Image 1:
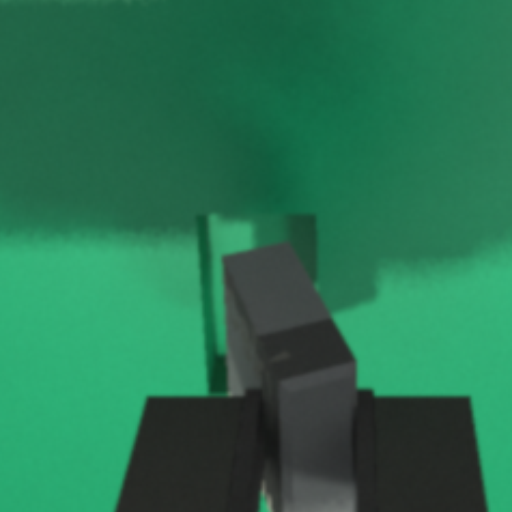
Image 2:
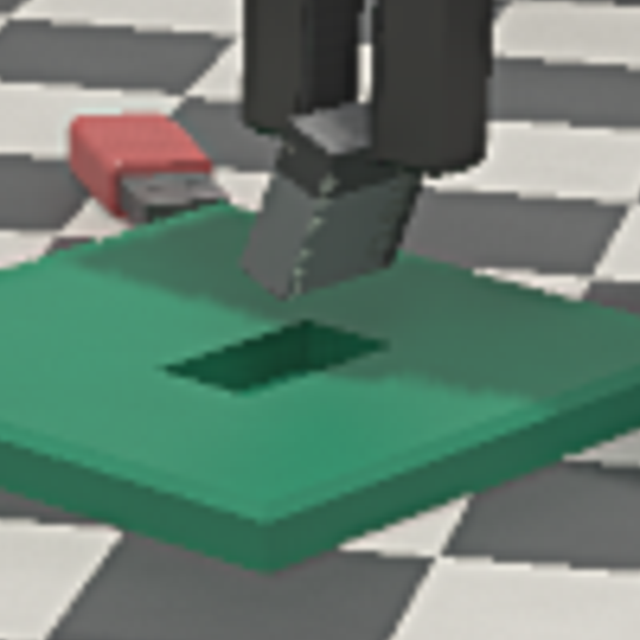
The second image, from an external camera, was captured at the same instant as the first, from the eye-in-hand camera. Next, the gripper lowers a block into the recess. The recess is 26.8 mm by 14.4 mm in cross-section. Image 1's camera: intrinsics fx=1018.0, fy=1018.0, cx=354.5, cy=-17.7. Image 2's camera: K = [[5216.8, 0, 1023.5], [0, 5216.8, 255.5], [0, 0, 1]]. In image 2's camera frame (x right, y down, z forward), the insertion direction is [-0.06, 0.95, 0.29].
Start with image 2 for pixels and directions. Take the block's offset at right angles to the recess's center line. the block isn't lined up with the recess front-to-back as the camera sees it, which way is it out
back, away from the camera
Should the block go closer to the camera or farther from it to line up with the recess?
Closer
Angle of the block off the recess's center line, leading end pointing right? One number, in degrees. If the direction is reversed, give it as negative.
-16
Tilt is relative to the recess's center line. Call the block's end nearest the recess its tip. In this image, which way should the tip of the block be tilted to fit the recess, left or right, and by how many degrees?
Right, 16 degrees
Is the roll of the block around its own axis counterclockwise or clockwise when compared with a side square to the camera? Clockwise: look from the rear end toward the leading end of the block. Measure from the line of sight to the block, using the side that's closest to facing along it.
Clockwise
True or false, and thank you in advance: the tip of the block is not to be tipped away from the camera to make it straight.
True
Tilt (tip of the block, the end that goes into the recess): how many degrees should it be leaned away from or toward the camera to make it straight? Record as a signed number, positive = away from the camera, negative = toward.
-14°
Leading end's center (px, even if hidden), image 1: (256, 320)
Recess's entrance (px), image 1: (260, 307)
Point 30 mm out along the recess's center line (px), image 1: (233, 505)
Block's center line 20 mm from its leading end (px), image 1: (313, 444)
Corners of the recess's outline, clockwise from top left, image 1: (195, 214), (316, 214), (320, 394), (207, 394)
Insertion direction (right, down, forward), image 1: [0.00, -0.34, 0.94]
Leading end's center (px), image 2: (314, 271)
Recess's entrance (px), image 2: (277, 357)
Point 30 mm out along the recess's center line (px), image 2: (281, 117)
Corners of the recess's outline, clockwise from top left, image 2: (156, 369), (306, 319), (396, 345), (247, 396)
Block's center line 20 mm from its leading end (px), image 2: (363, 134)
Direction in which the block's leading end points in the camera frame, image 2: [-0.35, 0.82, 0.45]
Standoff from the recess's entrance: 9.7 mm
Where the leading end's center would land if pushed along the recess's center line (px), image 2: (313, 347)
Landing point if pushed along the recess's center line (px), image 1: (263, 268)
